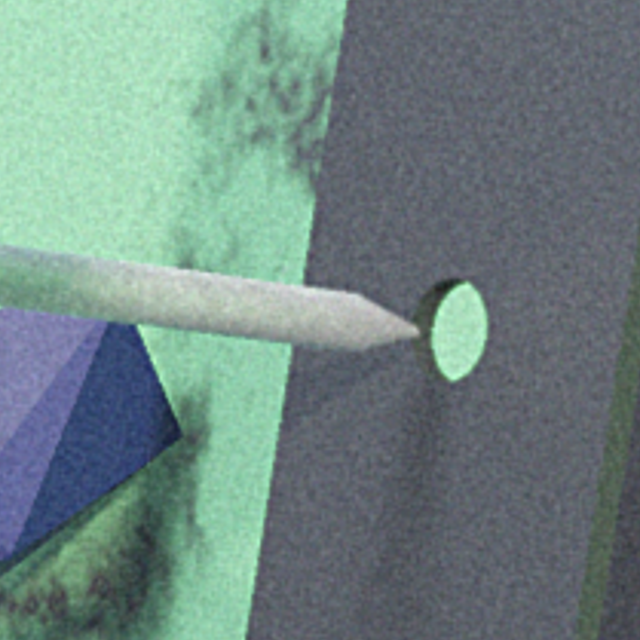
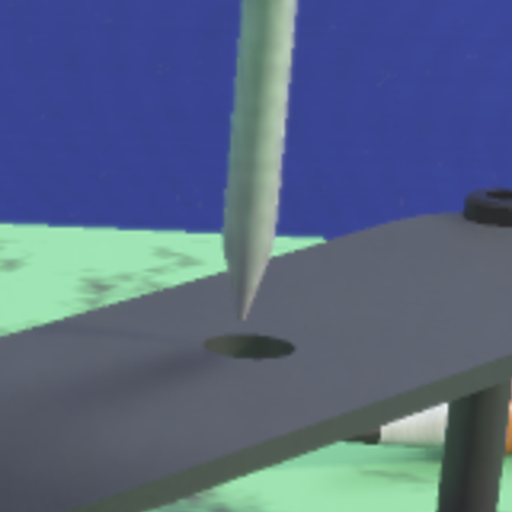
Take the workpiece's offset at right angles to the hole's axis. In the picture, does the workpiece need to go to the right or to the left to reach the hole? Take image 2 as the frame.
It needs to go to the right.
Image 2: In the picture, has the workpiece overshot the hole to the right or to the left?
It has overshot to the left.
